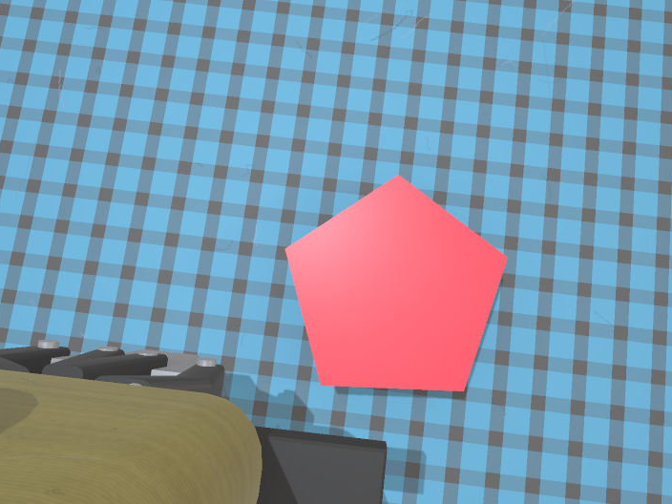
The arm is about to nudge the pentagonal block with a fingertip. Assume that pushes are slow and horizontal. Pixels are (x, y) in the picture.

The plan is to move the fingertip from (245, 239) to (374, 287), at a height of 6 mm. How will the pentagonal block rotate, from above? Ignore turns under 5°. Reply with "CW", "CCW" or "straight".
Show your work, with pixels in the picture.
In the picture, it goes mostly right.
The center of mass is at (392, 290).
The push's line passes through the center of mass.
Pushing right, through the center of mass, slides it with almost no turn.
Answer: straight
